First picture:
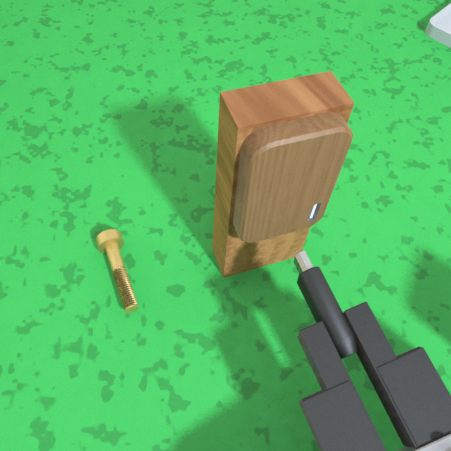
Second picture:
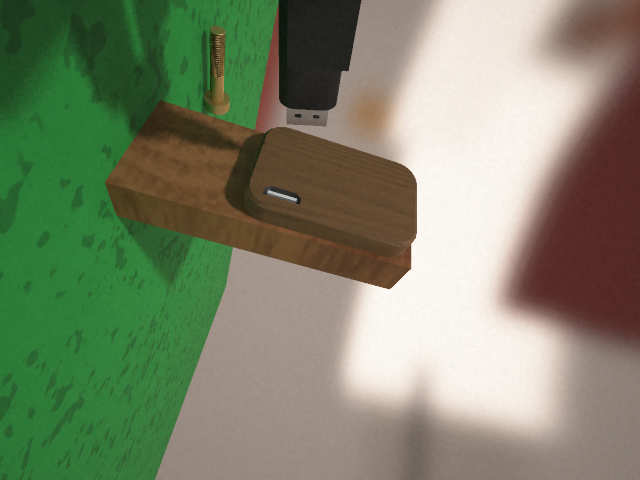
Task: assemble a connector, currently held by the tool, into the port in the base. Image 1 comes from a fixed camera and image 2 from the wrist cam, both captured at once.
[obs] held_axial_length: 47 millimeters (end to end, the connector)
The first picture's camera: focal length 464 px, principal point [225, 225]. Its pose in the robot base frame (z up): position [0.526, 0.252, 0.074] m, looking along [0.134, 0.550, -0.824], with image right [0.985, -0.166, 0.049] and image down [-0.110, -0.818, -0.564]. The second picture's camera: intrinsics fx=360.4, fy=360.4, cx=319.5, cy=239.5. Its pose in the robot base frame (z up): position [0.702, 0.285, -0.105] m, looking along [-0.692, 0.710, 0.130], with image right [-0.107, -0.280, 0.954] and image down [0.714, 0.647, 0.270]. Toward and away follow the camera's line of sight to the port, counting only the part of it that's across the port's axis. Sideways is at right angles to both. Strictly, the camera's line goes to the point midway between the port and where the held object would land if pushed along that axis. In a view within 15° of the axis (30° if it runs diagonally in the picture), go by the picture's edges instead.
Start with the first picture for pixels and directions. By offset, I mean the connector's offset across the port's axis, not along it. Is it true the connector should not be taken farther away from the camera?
No
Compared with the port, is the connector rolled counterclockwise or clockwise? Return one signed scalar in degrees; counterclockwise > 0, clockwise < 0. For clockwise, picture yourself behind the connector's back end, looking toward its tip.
11
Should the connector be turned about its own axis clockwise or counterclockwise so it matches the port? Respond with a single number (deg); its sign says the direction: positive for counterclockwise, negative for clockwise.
-11
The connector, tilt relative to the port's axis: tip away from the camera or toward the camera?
toward
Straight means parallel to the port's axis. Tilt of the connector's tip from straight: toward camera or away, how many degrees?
Toward, 10°
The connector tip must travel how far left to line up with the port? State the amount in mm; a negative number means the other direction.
-15.7
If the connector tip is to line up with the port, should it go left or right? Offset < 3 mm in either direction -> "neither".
right
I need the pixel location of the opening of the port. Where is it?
[313, 212]
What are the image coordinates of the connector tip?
[298, 256]
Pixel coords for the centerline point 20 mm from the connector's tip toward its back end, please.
[318, 296]
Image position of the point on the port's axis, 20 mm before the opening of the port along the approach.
[332, 246]
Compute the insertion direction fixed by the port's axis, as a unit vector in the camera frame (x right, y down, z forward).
[-0.33, -0.79, 0.52]
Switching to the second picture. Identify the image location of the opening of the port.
[282, 194]
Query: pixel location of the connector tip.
[306, 121]
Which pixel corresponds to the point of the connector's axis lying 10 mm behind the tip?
[308, 97]
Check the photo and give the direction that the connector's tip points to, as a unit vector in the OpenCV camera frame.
[-0.09, 0.50, 0.86]
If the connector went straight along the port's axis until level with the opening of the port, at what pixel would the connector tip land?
[294, 162]
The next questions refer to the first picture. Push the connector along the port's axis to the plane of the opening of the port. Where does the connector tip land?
[280, 220]
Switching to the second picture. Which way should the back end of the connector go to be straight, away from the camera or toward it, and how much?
Away from the camera, 4 degrees.
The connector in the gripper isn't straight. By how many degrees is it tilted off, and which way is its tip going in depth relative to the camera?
4°, tip away from the camera
